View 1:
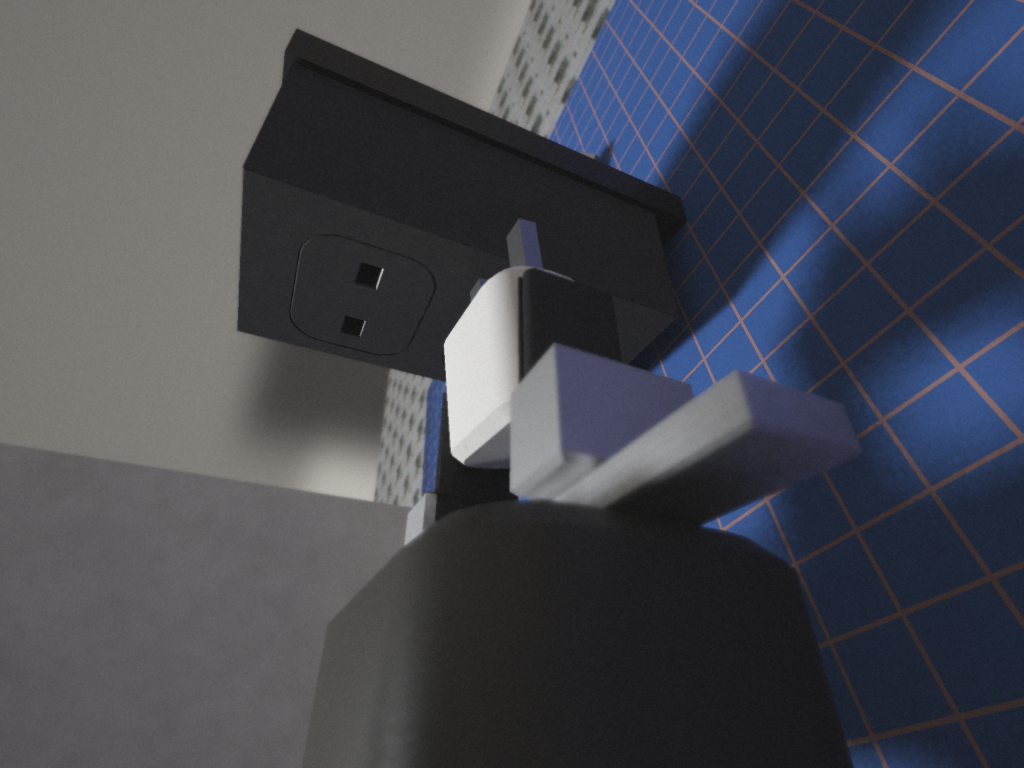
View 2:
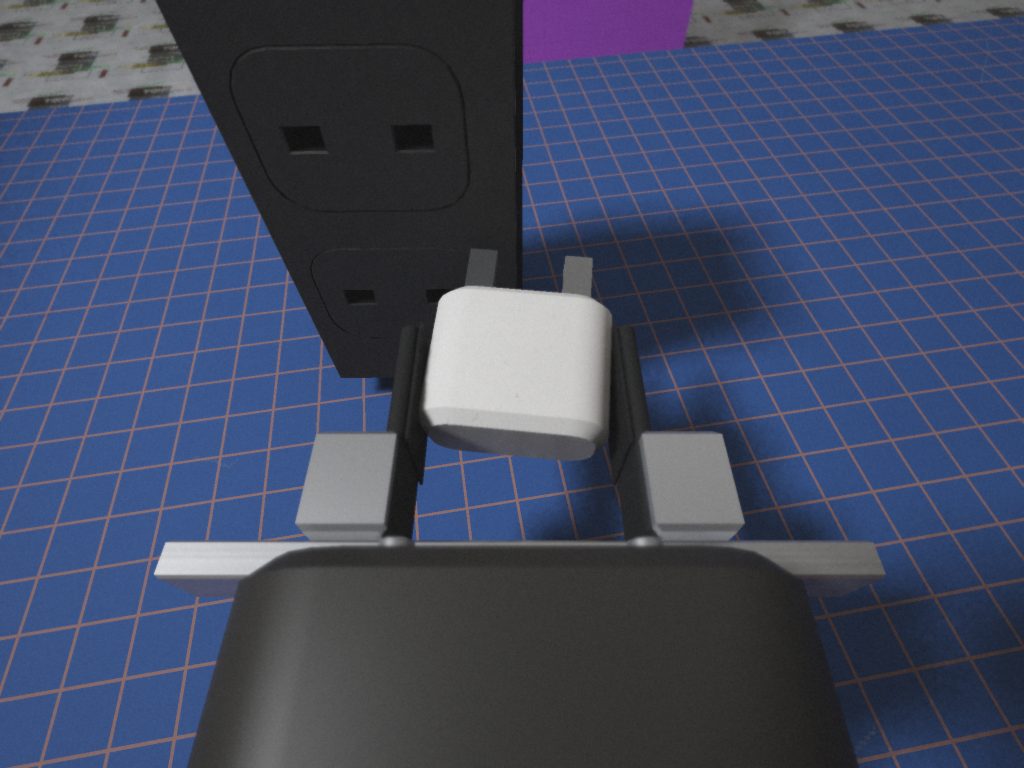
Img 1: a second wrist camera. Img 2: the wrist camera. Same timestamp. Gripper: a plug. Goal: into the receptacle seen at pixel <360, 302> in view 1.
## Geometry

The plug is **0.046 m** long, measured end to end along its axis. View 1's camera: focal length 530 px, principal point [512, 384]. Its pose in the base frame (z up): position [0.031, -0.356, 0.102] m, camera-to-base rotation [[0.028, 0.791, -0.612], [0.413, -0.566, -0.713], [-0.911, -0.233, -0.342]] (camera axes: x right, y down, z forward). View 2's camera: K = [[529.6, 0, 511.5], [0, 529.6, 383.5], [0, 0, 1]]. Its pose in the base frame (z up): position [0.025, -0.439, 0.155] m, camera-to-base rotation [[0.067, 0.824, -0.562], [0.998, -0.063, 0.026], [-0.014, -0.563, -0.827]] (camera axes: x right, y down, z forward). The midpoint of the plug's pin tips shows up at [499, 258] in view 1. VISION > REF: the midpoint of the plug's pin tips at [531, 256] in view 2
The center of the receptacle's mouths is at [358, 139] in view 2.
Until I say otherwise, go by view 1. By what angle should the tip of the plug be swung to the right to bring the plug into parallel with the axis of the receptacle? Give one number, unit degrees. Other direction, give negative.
8
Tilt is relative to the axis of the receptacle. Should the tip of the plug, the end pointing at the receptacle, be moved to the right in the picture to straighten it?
Yes
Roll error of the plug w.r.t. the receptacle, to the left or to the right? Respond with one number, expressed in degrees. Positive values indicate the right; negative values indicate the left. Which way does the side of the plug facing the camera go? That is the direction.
1
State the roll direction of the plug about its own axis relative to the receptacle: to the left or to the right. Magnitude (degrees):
Right, 1 deg
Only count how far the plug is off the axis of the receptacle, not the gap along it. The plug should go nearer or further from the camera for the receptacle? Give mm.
Further, 29 mm.
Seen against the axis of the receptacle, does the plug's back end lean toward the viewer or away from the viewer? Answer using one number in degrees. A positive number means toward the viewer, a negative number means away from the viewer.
-8
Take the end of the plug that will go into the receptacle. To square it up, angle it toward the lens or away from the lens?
Away from the lens
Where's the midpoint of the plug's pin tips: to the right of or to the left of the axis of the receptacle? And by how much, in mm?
Right, 33 mm
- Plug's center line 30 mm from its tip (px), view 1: [513, 372]
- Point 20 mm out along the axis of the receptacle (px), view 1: [347, 361]
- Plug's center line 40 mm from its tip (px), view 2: [514, 415]
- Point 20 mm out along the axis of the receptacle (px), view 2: [340, 203]
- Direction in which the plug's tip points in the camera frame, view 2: [0.10, -0.91, 0.41]
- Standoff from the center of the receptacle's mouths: 5 mm
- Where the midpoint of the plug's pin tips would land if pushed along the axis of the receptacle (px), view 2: [530, 242]
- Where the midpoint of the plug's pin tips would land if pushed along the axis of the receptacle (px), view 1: [499, 243]
